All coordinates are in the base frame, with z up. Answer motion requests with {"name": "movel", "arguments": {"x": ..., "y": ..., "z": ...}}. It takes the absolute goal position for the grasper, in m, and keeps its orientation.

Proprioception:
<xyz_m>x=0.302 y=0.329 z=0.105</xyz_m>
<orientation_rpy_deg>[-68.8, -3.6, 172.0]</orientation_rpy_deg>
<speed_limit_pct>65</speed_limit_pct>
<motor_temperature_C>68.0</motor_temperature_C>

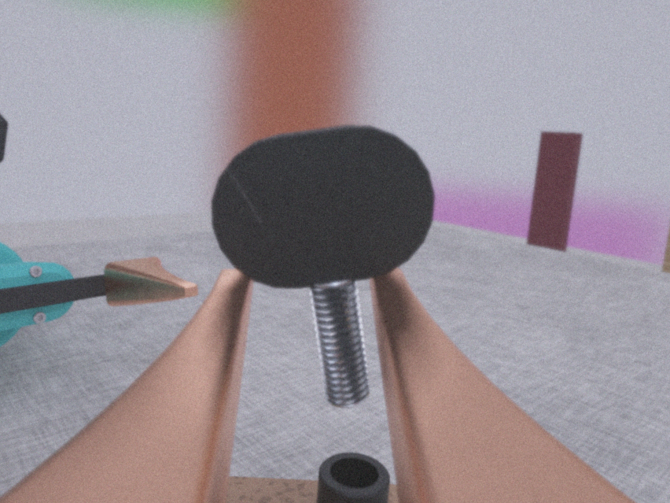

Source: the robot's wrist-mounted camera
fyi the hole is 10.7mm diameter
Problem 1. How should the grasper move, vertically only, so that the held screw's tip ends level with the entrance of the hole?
{"name": "movel", "arguments": {"x": 0.302, "y": 0.329, "z": 0.089}}
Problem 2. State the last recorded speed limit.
65%
